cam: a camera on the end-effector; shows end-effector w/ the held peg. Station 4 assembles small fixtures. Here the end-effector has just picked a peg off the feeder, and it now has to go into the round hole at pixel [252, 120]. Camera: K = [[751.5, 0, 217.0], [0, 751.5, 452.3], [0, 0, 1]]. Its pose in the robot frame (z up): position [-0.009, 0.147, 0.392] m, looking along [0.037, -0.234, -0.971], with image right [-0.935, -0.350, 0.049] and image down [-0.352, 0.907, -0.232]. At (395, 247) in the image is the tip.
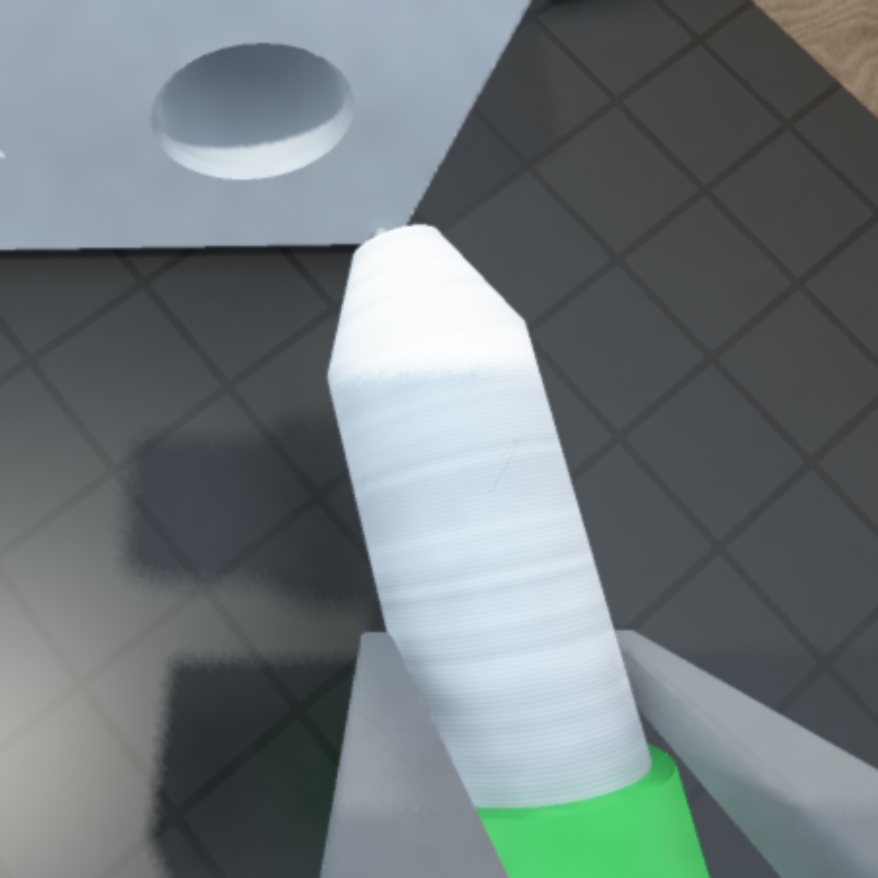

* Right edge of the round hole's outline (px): (345, 105)
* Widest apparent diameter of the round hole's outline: 186 px
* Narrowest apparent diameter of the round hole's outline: 123 px
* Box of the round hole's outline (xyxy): [159, 51, 345, 174]
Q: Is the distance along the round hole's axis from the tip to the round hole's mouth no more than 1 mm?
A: No
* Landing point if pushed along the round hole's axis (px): (381, 115)
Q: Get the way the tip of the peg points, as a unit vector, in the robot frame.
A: [0.53, -0.85, 0.04]
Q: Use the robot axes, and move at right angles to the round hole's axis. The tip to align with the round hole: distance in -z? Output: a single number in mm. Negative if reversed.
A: 1.1
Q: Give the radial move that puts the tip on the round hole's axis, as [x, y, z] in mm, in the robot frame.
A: [20.2, 8.6, -1.1]
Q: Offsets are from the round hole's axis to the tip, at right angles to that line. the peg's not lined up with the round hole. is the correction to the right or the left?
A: to the left
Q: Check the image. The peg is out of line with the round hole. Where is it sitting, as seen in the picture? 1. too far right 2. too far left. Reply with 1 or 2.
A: 1
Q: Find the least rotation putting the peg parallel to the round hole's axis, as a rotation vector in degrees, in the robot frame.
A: [2, 1, -9]
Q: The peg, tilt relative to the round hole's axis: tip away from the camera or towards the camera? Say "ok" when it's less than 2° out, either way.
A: Towards
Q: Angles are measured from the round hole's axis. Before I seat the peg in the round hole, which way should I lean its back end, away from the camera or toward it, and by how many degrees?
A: Toward the camera, by 4 degrees.
